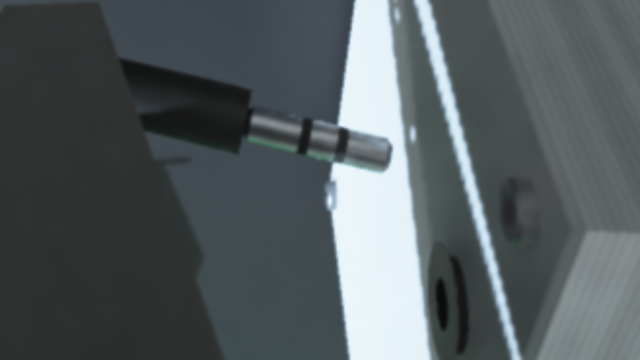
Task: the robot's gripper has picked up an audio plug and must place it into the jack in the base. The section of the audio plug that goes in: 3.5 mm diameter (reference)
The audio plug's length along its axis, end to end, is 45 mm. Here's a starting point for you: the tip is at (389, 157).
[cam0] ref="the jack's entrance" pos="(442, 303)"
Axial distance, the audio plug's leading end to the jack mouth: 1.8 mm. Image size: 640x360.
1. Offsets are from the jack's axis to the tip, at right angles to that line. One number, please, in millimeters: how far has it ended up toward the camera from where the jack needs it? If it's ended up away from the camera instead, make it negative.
-9.9 mm
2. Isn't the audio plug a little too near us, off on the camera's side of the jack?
No
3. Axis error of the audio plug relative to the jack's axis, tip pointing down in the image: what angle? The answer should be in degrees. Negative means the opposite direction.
12
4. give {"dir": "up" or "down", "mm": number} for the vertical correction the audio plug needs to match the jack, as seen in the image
{"dir": "down", "mm": 12.2}
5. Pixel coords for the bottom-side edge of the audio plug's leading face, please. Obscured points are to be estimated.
(387, 169)
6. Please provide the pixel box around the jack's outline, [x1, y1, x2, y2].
[436, 276, 448, 331]
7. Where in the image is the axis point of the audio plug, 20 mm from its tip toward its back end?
(186, 107)
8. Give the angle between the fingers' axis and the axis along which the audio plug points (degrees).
106°
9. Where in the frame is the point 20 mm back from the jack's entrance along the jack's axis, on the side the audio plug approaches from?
(197, 289)
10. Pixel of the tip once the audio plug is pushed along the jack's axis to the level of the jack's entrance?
(409, 157)
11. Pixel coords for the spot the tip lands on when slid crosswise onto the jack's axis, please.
(419, 302)
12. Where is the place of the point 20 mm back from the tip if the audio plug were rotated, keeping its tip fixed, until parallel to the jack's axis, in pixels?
(180, 148)
